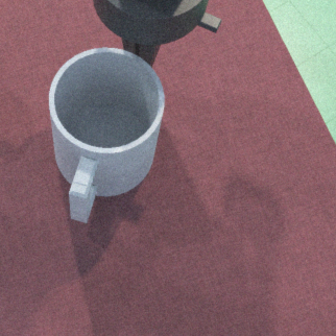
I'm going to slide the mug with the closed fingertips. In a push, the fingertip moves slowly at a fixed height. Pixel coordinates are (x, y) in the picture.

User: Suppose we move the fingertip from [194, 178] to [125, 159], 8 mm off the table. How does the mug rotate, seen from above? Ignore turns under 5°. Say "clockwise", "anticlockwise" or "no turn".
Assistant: no turn
